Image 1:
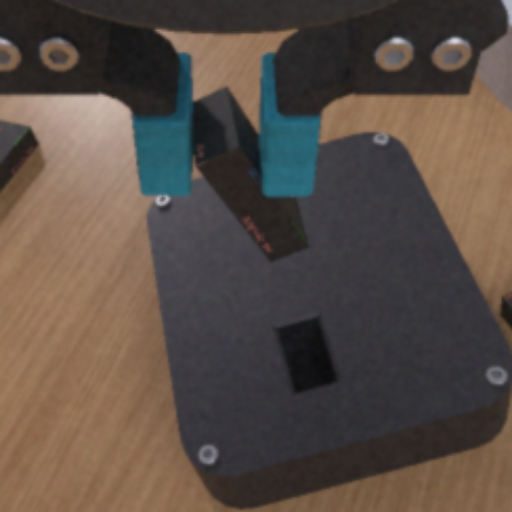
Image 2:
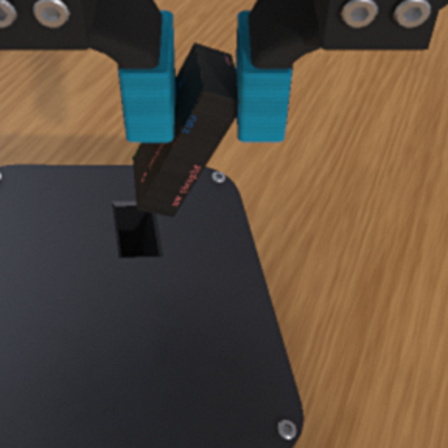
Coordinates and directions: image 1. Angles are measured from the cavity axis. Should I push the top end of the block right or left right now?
Right
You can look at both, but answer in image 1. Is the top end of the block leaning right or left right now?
Left
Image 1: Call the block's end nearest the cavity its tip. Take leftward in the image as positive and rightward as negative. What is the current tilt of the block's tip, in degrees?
-14°
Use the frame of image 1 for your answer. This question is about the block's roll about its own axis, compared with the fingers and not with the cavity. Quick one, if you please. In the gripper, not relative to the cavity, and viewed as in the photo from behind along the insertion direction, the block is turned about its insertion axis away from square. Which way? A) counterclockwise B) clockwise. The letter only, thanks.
A
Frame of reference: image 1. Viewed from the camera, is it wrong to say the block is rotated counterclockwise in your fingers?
No
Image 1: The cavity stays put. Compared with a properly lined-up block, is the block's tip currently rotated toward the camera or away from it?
The tip is rotated 2° away from the camera.
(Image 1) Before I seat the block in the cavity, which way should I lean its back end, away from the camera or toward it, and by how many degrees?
Away from the camera, by 2 degrees.
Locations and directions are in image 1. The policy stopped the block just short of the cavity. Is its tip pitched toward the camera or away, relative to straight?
Its tip is pitched away from the camera.
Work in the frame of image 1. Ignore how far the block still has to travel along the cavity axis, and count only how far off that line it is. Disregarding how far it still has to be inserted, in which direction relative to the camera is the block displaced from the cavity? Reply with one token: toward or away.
away
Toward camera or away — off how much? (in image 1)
13 mm away from the camera.
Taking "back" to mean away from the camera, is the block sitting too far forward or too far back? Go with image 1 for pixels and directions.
too far back
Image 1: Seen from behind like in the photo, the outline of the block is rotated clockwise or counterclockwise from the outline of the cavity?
clockwise
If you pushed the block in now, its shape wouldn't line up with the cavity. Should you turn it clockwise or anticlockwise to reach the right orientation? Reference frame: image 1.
Turn it anticlockwise.
